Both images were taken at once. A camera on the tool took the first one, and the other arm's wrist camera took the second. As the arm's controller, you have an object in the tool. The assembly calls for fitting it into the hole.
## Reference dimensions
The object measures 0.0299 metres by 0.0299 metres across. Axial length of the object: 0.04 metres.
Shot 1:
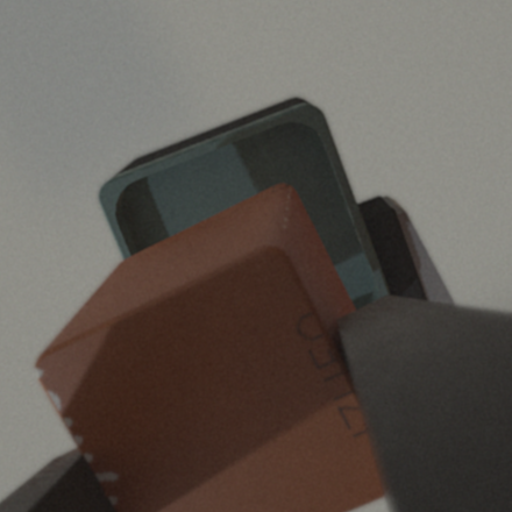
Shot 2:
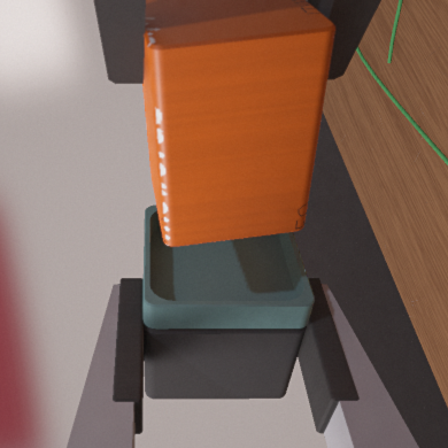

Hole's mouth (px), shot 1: (248, 255)
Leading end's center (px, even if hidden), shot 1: (244, 310)
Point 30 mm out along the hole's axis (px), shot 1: (248, 302)
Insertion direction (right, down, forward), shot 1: [0.02, -0.19, 0.98]
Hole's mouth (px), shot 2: (221, 249)
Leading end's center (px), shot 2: (221, 200)
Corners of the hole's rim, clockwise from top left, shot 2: (150, 207), (280, 207), (309, 300), (149, 300)
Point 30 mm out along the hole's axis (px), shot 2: (234, 143)
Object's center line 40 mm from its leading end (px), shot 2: (225, 9)
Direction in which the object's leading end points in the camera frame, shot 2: [0.07, 0.73, 0.68]
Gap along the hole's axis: 18.0 mm
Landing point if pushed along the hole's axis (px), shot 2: (215, 259)
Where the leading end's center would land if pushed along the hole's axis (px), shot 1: (245, 280)

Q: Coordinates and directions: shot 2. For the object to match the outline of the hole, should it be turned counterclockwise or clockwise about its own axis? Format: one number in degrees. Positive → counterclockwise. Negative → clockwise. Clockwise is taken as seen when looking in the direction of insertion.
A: -6

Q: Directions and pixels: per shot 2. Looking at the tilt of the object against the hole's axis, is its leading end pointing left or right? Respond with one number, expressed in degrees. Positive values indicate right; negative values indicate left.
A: 4

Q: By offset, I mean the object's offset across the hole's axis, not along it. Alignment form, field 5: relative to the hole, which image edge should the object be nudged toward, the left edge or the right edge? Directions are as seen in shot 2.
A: Right edge

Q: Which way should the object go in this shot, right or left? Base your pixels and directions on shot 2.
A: It should go right.

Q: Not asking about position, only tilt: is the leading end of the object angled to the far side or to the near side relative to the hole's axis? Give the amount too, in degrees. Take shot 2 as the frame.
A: Far side, 1°

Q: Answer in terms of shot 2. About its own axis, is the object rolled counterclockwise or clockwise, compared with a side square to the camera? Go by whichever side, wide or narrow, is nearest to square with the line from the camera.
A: Counterclockwise

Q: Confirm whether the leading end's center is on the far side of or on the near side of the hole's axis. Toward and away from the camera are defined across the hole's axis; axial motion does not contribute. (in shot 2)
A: Near side

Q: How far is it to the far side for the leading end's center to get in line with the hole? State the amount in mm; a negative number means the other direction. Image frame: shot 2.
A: 4.3
